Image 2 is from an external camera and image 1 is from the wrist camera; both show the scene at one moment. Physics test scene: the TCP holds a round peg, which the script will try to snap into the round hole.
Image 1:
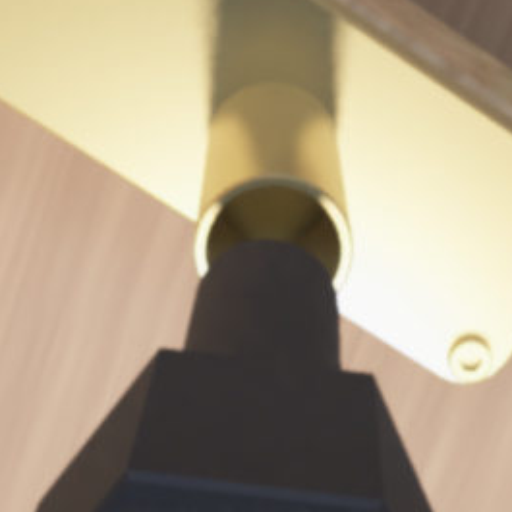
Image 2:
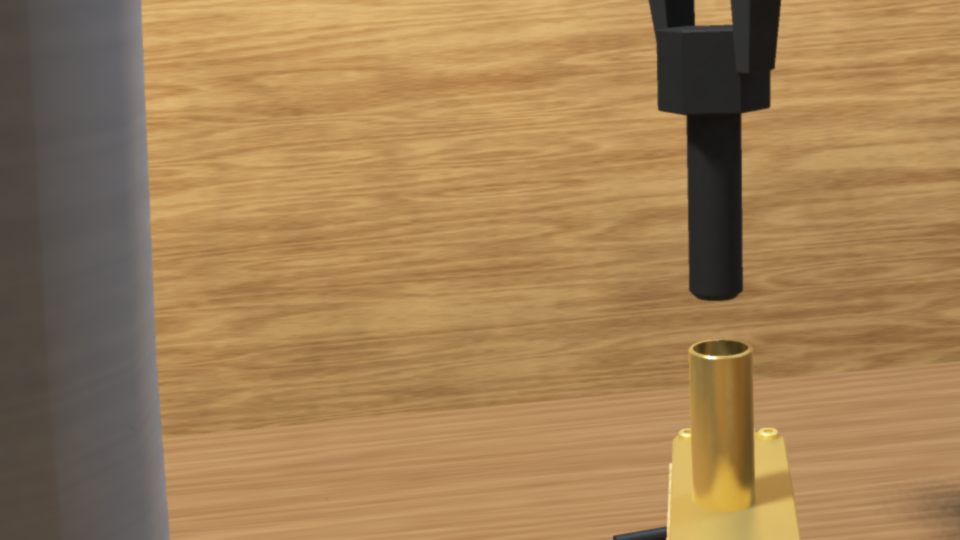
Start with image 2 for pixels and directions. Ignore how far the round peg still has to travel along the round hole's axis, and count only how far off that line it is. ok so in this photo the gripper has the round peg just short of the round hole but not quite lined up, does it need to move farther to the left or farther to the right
farther to the right
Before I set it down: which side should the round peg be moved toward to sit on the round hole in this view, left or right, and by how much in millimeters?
Right, 1 millimeter
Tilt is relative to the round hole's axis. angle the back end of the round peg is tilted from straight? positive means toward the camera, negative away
-3°
